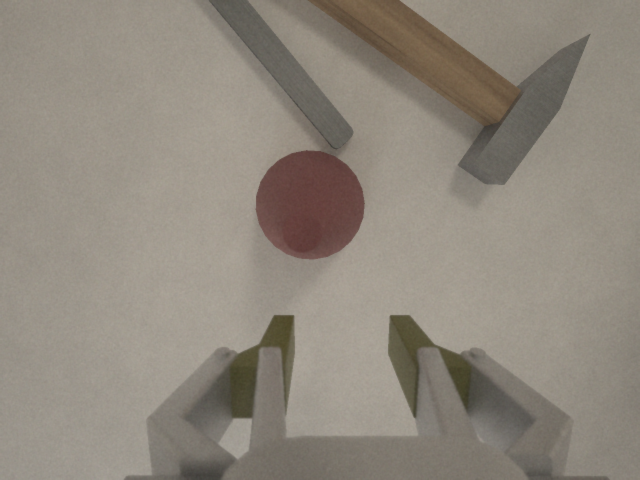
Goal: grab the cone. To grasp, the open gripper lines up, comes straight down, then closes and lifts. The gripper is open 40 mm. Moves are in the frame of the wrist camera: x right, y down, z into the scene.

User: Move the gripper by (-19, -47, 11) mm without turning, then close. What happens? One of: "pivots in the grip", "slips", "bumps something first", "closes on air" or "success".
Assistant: success

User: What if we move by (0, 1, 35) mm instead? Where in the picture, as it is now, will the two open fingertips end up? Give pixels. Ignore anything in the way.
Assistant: (299, 316) and (374, 317)

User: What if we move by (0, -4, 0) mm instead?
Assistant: (294, 326) and (388, 326)

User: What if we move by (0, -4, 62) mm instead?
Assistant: (302, 298) and (367, 298)
